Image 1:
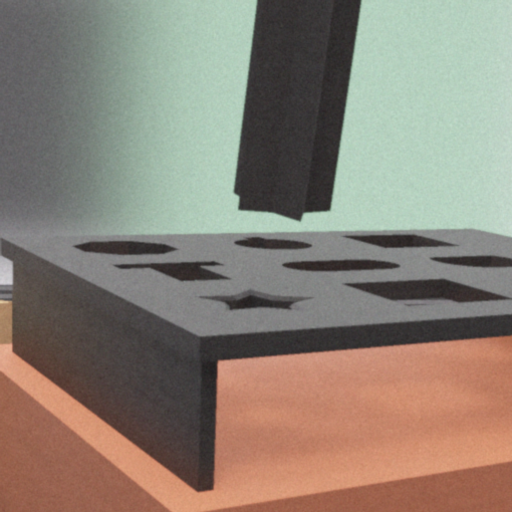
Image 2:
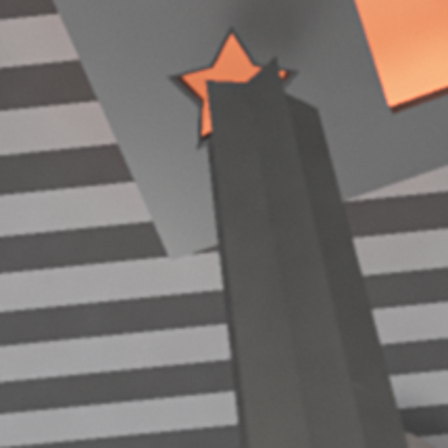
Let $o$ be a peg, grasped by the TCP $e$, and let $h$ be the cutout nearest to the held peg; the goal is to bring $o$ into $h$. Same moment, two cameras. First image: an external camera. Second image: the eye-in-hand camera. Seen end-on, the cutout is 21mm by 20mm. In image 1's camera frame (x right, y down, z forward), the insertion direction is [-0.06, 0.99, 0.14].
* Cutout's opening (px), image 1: [258, 300]
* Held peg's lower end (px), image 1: [278, 205]
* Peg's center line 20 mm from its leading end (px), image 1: [291, 106]
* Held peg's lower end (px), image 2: [256, 110]
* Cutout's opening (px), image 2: [234, 95]
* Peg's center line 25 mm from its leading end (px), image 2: [271, 193]
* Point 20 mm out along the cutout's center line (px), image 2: [235, 134]
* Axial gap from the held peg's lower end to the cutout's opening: 18.4 mm
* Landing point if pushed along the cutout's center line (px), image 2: [254, 76]
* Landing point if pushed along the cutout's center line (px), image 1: [274, 297]
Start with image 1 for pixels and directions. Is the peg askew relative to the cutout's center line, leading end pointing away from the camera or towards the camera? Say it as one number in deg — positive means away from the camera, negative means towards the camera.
9
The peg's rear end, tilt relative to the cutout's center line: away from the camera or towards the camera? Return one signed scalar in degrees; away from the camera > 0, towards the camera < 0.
-9
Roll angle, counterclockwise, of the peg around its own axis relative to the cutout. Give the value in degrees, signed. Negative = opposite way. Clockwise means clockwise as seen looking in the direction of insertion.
-20
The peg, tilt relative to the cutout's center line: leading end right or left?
Left
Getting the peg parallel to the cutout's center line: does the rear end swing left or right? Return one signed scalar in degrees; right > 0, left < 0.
-5
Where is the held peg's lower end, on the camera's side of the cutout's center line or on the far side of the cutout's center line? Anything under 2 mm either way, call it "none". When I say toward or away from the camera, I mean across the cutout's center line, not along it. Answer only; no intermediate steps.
Far side
